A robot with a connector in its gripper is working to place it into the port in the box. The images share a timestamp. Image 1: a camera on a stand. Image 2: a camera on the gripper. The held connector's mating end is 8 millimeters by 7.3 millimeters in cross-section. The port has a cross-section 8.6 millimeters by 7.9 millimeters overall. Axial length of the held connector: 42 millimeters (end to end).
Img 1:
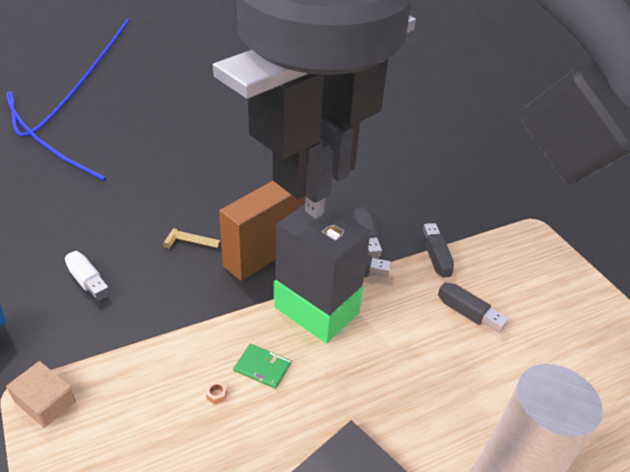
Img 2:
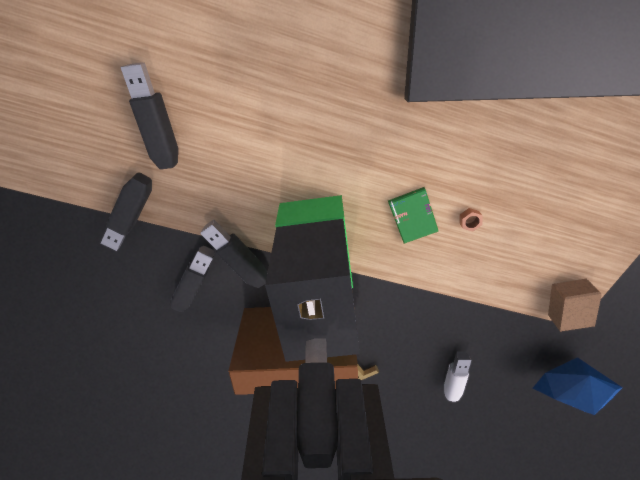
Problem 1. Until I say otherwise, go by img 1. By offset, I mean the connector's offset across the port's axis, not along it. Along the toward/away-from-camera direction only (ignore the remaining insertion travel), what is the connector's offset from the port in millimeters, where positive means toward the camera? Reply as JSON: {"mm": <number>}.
{"mm": -7.0}
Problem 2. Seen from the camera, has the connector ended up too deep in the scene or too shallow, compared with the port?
Too deep
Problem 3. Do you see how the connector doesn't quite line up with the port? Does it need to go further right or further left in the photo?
It needs to go further right.
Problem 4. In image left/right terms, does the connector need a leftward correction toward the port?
No
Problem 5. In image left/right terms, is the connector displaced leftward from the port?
Yes
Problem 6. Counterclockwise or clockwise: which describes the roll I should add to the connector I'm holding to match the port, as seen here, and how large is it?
Counterclockwise, 8°.
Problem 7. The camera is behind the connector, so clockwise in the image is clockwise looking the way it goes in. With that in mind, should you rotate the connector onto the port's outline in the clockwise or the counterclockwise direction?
Rotate it in the counterclockwise direction.
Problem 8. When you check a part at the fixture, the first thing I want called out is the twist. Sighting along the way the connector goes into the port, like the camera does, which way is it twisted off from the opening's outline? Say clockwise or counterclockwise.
clockwise
